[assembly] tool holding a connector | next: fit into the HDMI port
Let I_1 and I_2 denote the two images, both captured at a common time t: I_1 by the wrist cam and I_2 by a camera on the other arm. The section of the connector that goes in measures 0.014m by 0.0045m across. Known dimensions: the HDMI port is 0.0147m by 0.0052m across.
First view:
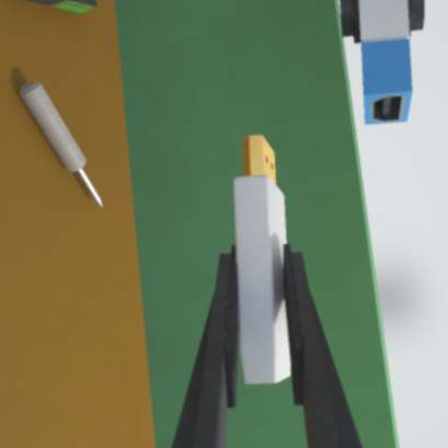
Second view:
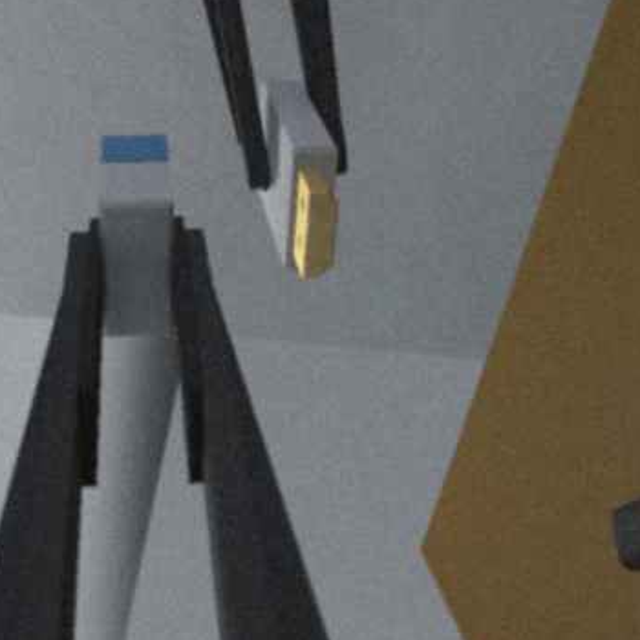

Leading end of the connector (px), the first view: (258, 144)
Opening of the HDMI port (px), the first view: (386, 109)
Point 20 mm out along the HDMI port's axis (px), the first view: (392, 210)
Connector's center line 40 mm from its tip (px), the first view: (266, 333)
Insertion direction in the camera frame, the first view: [-0.04, -0.99, 0.10]
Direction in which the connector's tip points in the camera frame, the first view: [-0.05, -0.99, 0.10]
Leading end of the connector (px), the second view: (320, 235)
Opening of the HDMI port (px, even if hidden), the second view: (135, 196)
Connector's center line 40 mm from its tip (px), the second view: (282, 144)
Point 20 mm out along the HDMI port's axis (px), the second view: (134, 148)
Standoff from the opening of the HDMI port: 2.8 mm
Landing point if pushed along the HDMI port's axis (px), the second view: (324, 243)
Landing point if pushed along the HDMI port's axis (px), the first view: (257, 131)
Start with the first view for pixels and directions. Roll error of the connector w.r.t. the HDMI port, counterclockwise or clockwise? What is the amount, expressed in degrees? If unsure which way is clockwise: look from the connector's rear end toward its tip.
Counterclockwise, 2°
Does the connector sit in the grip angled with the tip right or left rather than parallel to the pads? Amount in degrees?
Left, 1°
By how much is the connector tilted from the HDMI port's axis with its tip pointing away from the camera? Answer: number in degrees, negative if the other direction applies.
0
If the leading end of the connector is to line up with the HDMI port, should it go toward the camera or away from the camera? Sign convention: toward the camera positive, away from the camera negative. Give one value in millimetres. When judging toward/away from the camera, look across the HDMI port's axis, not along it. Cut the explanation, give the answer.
+9.7
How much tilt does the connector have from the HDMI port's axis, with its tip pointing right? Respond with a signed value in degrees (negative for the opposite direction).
-1
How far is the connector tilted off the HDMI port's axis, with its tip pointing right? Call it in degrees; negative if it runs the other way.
-1
